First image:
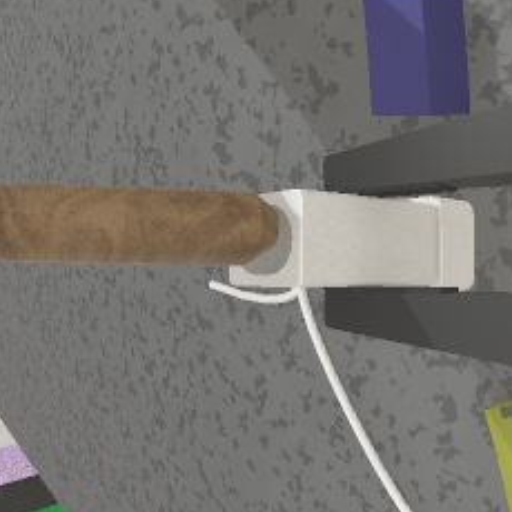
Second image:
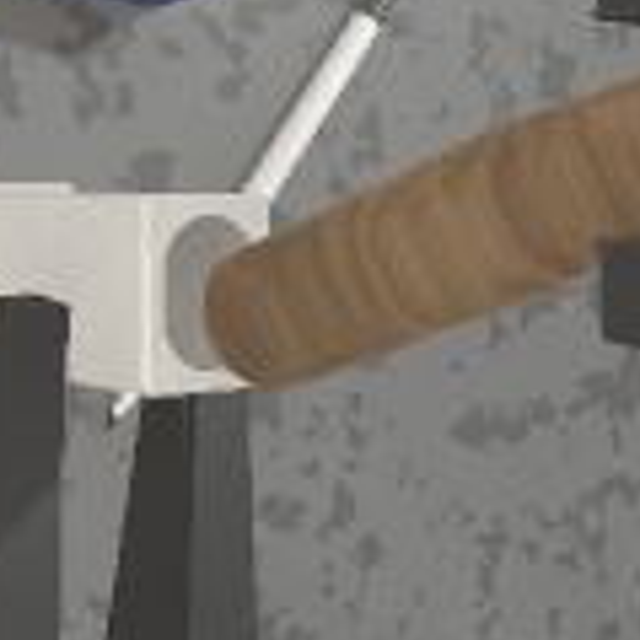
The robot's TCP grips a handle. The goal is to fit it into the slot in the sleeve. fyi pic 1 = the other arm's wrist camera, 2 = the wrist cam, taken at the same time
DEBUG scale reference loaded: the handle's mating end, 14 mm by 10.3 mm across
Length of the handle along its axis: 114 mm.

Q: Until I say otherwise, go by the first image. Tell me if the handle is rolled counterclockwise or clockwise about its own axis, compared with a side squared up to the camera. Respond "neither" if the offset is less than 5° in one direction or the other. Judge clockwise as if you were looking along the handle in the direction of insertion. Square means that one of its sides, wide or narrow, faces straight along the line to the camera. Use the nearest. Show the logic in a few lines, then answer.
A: Across its leading end, its midline runs from (267, 212) to (272, 248)
Square to the camera, that would run from (270, 210) to (269, 249)
So it's rolled about 23° counterclockwise
Final answer: Counterclockwise

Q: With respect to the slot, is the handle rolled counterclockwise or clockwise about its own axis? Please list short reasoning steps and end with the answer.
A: Across its leading end, its midline runs from (267, 212) to (272, 248)
Matched to the slot, that would run from (270, 210) to (269, 249)
So it's rolled about 19° counterclockwise
Final answer: Counterclockwise

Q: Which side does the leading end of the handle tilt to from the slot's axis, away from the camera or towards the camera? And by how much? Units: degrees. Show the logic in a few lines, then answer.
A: If it were straight, the handle would be seen about 50° from end-on
It's seen about 69° from end-on
Its back end leans 69 - 50 = 19° away from the camera, so its leading end points towards the camera
Final answer: 19° towards

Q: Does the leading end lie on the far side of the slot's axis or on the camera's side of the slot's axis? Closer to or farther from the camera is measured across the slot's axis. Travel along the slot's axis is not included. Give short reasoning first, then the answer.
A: The first image: leading end at (269, 230), slot at (261, 240)
The second image: leading end at (231, 333), slot at (210, 293)
Let g be the gap along the axis, d the offset away from the first image's camera, and s the offset downward in the first image
s ≈ -1.6 mm
In the first image it looks -1.3 mm out along the axis: 0.77 g + 0.63 d + 0.01 s = -1.3
In the second image it looks 3.7 mm across the axis (down is positive): -1.0 d + 0.04 s = 3.7
Solving: g = 1.4 mm, d = -3.8 mm
Final answer: Camera's side

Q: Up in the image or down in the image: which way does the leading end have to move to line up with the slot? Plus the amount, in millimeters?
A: 1.6 mm down
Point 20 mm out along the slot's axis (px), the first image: (156, 236)
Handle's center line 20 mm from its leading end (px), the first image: (145, 226)
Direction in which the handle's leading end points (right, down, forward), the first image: [0.99, 0.02, 0.15]
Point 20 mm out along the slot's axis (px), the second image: (356, 304)
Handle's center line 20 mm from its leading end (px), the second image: (374, 273)
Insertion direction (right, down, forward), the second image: [-0.56, -0.01, 0.83]
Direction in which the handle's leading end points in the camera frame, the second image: [-0.55, 0.31, 0.78]
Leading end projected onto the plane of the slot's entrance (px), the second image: (222, 332)
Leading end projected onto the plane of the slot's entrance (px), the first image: (277, 230)

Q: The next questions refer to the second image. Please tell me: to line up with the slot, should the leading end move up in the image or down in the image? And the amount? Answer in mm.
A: 3.7 mm up
